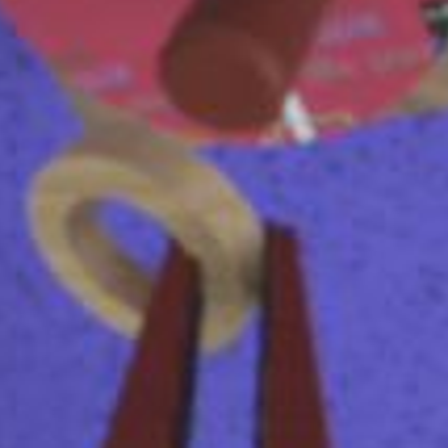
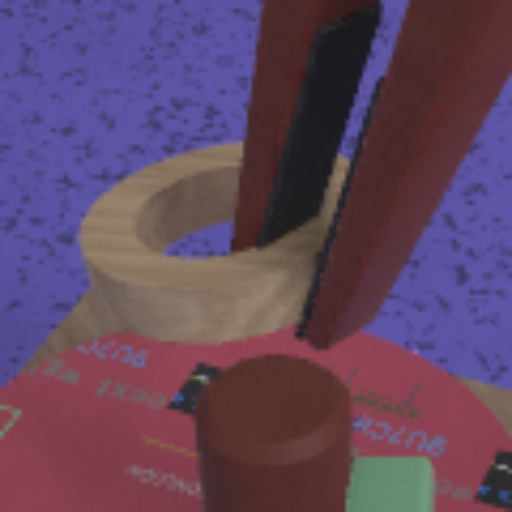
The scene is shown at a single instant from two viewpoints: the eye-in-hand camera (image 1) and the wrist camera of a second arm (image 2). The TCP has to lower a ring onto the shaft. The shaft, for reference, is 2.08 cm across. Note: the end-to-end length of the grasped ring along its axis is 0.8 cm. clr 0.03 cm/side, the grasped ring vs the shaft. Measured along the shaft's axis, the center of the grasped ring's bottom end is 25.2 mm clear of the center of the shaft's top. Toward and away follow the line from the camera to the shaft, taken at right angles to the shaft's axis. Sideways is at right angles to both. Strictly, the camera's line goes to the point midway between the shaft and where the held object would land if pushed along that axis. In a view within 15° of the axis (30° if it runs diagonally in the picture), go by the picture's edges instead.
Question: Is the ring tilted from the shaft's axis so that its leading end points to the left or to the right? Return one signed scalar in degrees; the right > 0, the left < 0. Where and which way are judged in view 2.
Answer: 7
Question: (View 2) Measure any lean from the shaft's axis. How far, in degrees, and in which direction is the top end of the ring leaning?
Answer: 7° to the left
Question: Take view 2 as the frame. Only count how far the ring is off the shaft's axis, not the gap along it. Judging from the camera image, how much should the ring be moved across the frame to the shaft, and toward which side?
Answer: 3.6 mm toward the right
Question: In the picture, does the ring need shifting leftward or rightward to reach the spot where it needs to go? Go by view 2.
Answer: It needs shifting rightward.
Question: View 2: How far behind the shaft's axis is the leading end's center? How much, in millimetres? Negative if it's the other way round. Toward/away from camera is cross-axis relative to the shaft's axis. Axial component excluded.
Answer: -2.7
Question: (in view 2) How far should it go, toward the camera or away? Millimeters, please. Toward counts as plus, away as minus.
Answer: -2.7 mm
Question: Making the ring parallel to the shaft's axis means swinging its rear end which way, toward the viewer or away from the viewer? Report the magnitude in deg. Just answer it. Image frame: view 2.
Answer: 9 degrees toward
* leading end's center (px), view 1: (161, 224)
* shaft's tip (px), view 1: (217, 89)
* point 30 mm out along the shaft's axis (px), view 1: (147, 224)
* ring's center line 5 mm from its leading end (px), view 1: (141, 247)
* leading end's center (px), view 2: (235, 264)
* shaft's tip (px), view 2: (272, 397)
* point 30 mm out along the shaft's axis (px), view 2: (262, 217)
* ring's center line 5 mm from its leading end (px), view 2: (227, 228)
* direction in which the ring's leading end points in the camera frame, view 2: [0.11, 0.83, 0.54]
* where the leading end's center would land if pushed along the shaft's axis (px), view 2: (246, 413)
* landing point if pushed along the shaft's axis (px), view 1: (217, 112)
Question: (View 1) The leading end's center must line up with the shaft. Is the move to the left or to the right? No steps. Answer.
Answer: left
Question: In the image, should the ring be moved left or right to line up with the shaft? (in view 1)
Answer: Left
